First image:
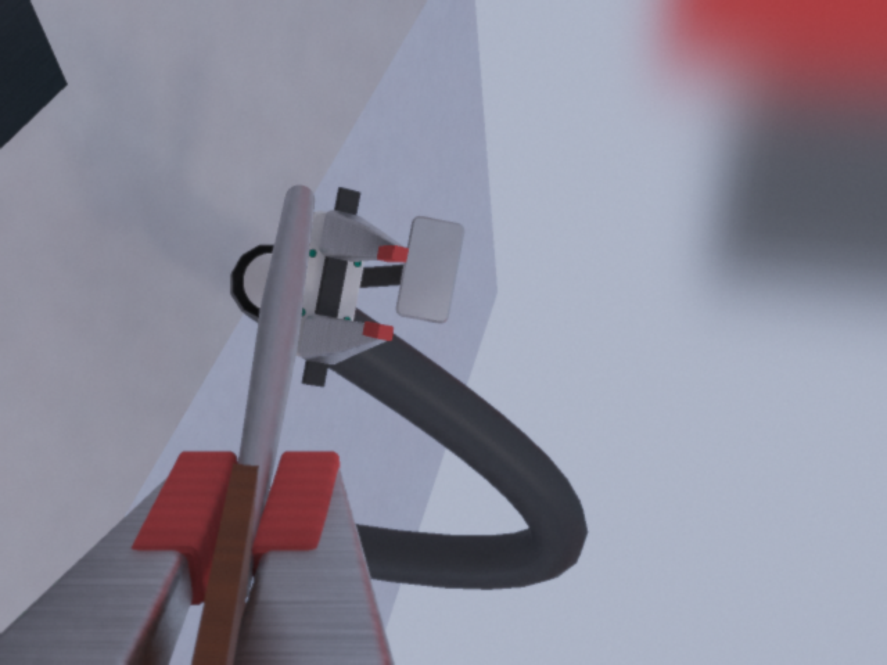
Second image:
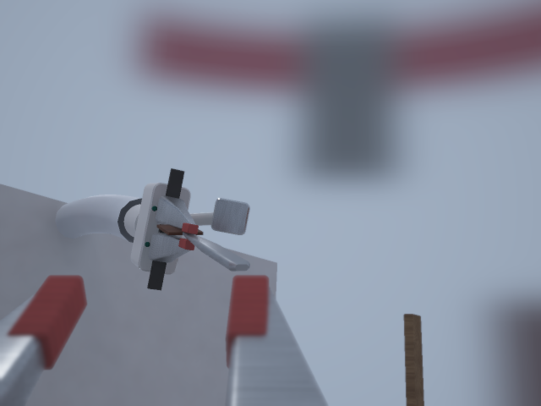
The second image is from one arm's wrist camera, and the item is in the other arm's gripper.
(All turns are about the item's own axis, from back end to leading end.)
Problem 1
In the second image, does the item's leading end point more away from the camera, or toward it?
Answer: toward

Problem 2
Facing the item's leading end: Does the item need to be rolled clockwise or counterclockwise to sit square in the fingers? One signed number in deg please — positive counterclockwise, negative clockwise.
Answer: -10
